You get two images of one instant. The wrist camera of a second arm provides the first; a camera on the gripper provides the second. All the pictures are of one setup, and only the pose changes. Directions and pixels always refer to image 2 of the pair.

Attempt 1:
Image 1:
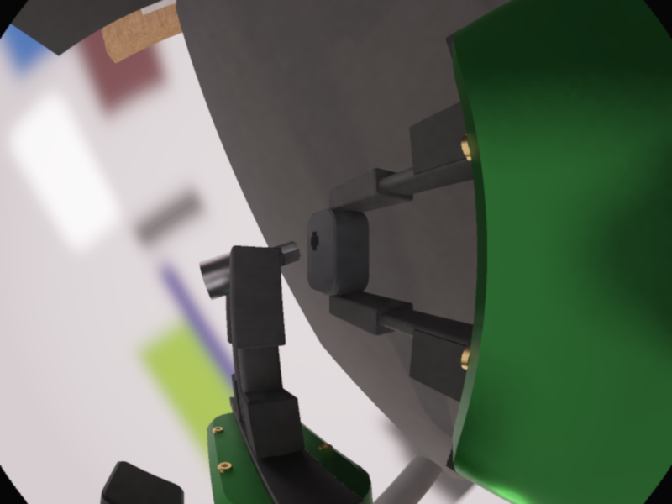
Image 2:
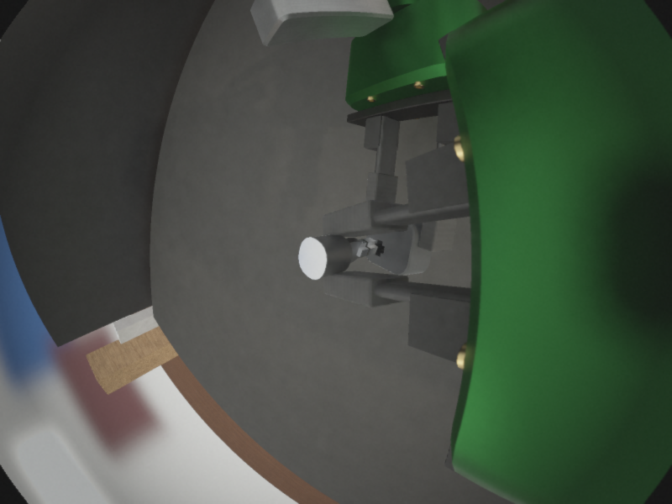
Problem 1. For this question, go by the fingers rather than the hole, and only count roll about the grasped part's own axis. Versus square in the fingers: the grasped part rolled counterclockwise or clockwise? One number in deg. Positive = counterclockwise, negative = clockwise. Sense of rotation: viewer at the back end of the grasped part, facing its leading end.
-29

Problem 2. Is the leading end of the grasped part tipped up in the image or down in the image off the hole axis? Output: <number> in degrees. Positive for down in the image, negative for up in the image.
-6
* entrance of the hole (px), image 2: (378, 248)

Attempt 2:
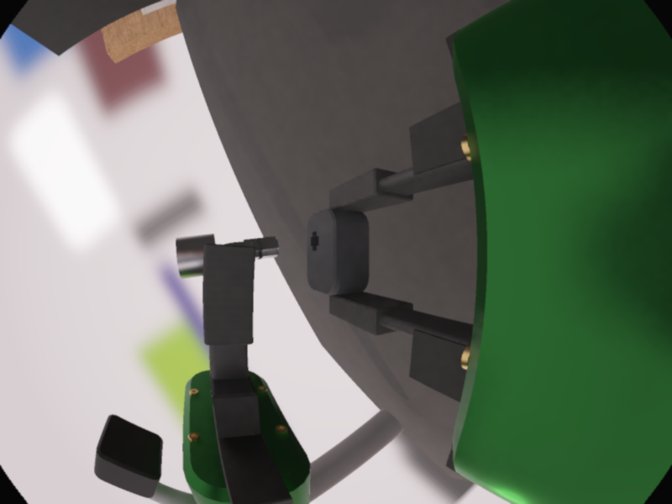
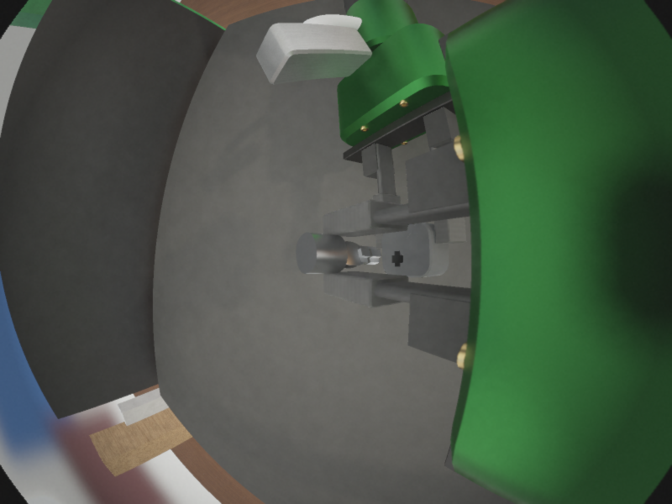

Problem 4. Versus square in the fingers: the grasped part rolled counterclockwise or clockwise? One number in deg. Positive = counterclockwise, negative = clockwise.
19

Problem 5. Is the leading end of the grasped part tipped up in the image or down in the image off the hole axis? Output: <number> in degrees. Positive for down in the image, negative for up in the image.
2
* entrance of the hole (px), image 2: (397, 258)

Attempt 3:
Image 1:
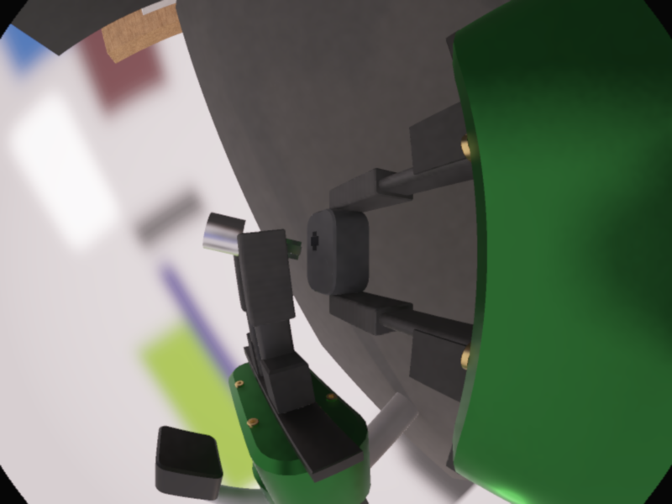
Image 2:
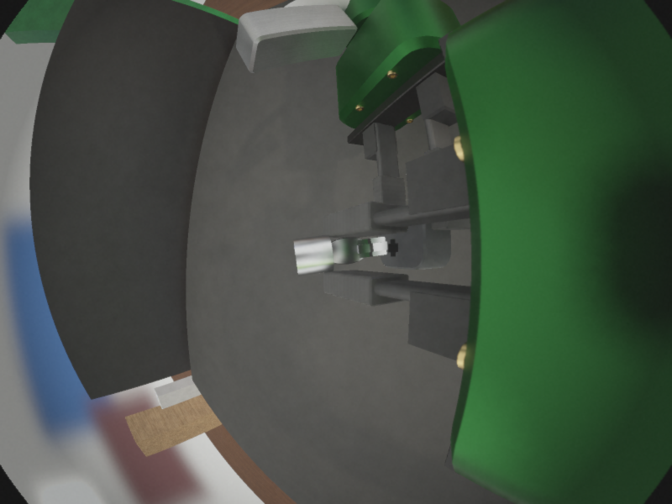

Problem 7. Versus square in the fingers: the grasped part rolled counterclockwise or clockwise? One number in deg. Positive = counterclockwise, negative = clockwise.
-3

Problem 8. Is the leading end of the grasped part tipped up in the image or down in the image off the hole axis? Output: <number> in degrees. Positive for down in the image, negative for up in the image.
-8
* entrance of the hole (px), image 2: (392, 247)
